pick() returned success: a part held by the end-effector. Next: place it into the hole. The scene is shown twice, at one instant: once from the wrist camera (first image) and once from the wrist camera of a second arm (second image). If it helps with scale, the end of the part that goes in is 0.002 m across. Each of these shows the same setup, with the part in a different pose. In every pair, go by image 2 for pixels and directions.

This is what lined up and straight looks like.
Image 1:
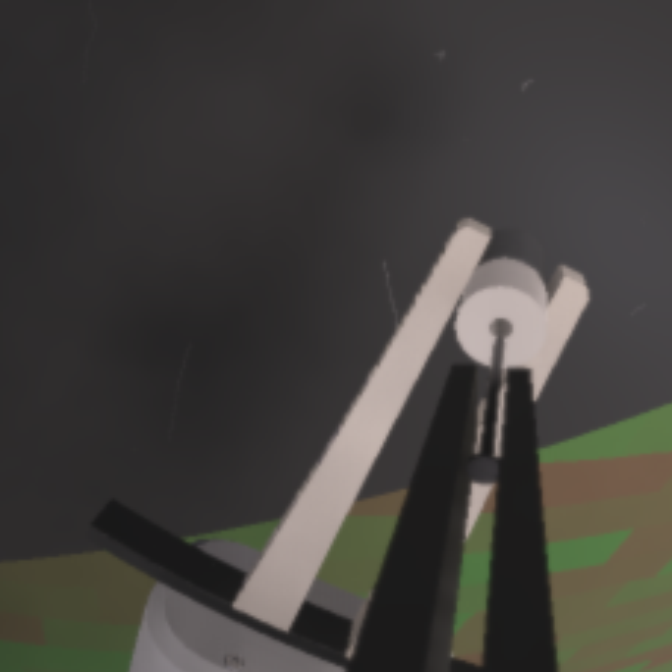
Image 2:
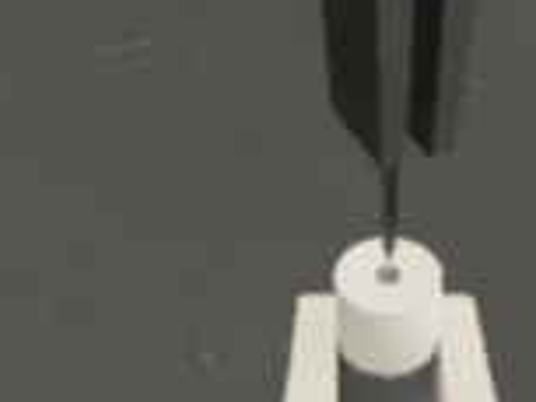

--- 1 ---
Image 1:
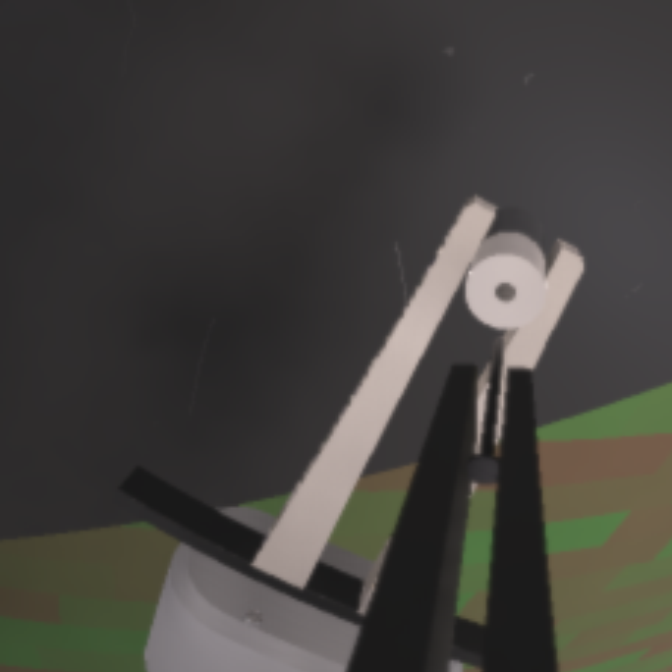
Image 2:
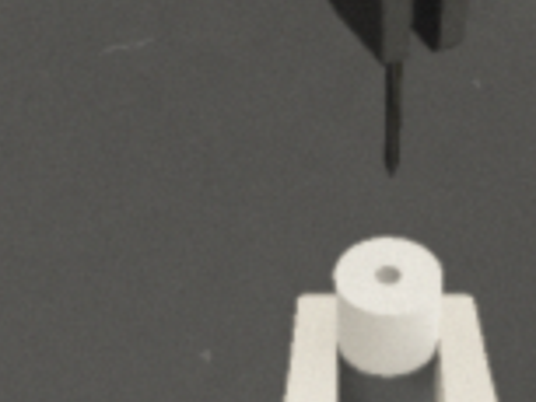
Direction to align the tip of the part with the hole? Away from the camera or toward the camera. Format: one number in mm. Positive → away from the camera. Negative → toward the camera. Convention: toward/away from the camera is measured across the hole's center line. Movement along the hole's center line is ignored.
-0.1
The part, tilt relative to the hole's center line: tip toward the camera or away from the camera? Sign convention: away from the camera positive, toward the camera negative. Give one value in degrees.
0

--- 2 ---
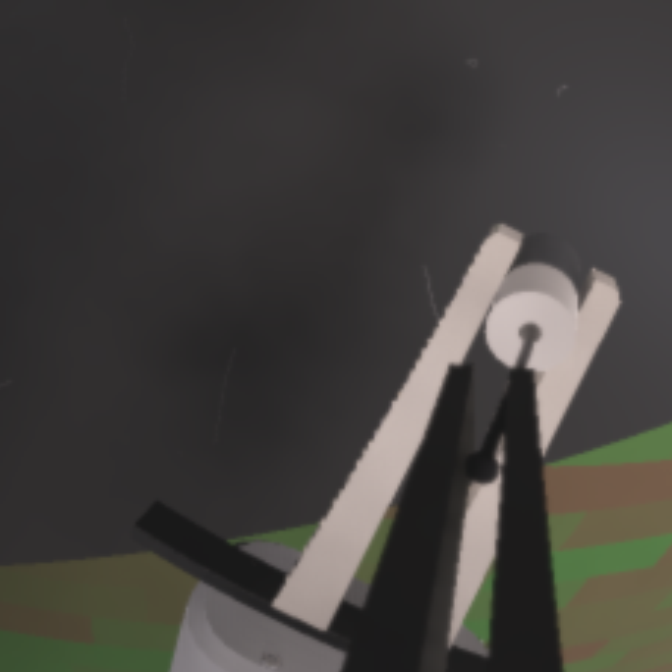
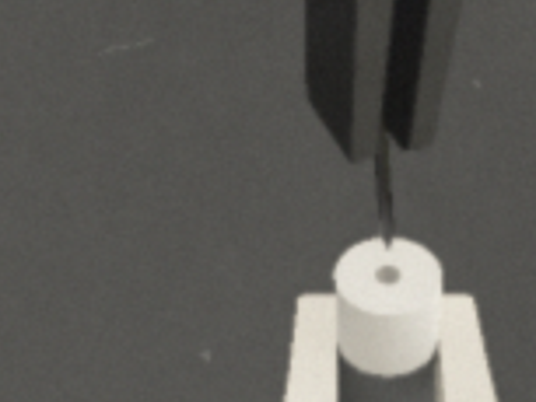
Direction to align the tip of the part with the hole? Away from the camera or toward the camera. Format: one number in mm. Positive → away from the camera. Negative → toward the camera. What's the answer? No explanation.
-1.2
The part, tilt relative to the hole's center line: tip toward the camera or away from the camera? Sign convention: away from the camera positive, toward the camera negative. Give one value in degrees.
2

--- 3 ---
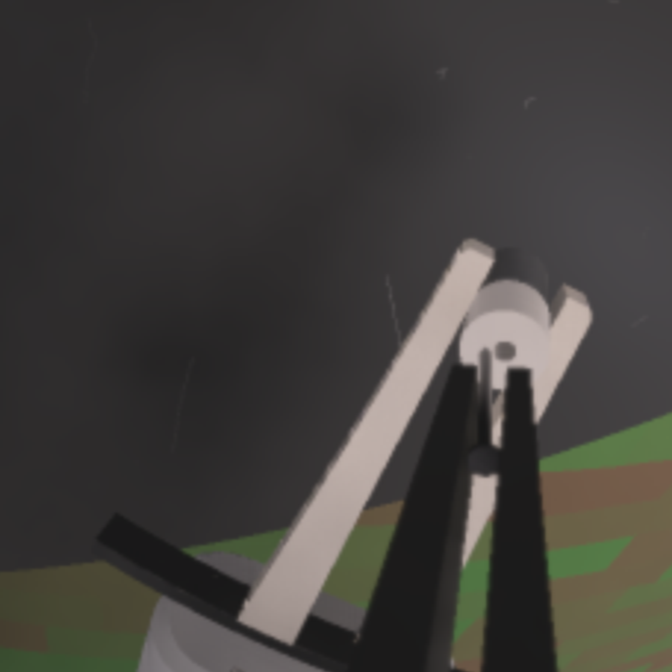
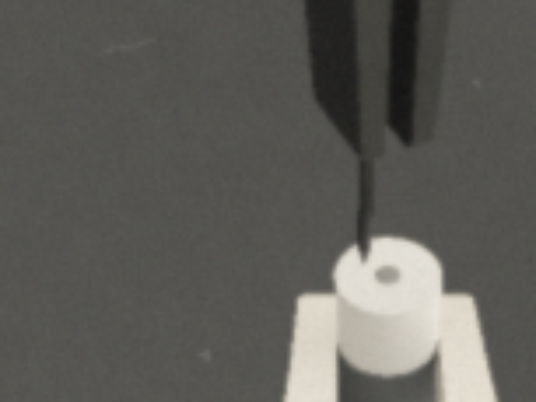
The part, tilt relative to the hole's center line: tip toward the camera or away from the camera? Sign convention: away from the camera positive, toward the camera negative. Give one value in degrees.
-7

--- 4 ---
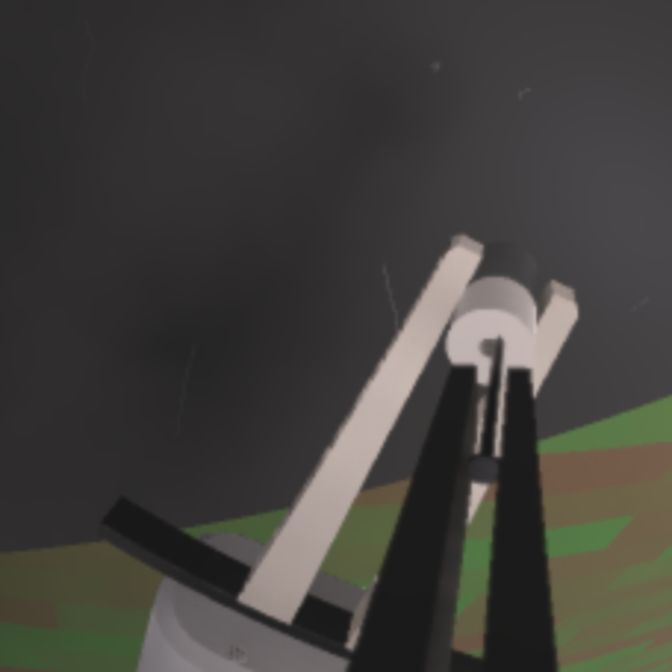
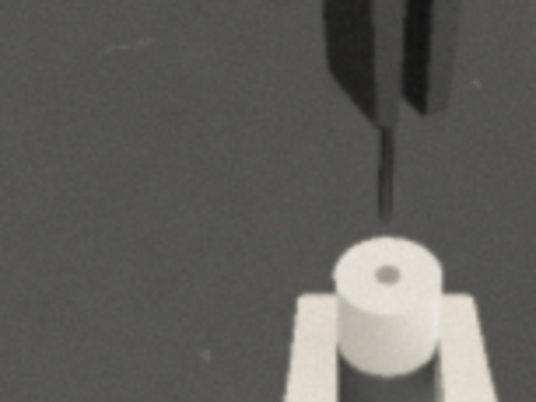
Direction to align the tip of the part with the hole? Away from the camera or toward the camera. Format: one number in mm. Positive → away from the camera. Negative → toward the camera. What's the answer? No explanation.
-5.4
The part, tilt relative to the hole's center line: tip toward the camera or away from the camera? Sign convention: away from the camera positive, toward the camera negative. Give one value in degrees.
-2
